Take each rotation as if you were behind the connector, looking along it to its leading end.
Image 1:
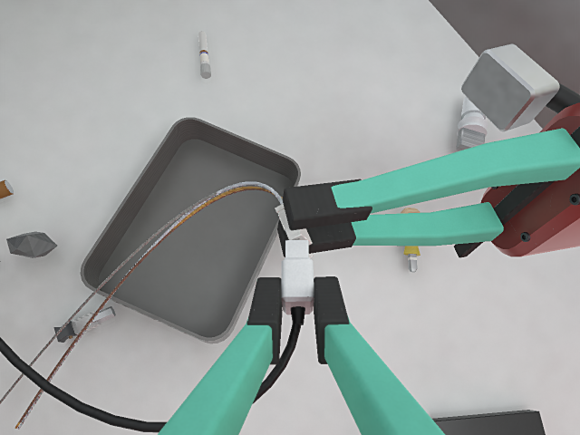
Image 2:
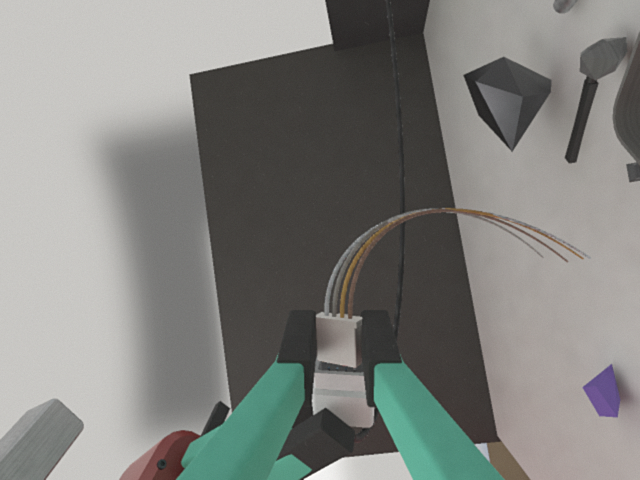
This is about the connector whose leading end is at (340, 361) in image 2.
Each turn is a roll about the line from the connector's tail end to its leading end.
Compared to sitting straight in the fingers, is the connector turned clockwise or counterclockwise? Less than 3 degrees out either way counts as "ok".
clockwise
